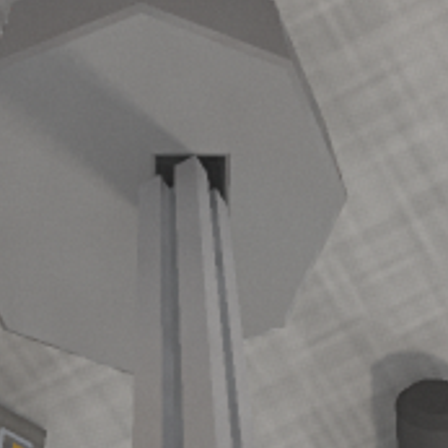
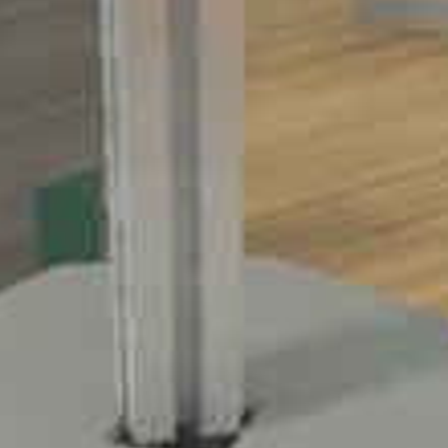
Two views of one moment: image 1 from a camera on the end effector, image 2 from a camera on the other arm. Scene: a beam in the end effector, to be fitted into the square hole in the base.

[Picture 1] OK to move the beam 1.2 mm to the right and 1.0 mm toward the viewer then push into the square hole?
Not yet. Twist the beam 30° clockwise, as seen from its back end. Then make that move, and push it straight in.
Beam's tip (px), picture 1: x=183, y=196
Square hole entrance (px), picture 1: x=190, y=189
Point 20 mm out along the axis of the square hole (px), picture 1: x=193, y=255
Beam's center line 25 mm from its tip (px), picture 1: x=187, y=281
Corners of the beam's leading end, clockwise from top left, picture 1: x=139, y=185, x=195, y=155, x=227, y=206, x=171, y=236
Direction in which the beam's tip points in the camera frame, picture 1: [-0.02, -0.25, 0.97]
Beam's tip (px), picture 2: x=177, y=411
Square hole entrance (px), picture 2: x=184, y=420
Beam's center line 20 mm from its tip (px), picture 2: x=174, y=214
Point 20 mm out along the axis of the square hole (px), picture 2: x=181, y=221
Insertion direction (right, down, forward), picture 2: [0.00, 0.82, 0.57]
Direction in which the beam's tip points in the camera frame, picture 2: [-0.01, 0.82, 0.58]
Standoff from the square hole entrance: 0.2 mm
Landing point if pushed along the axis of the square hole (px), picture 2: x=177, y=413
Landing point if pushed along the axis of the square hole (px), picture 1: x=183, y=195
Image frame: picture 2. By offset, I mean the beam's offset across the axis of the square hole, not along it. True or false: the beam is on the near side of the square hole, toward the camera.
False
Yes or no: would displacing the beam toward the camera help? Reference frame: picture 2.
Yes
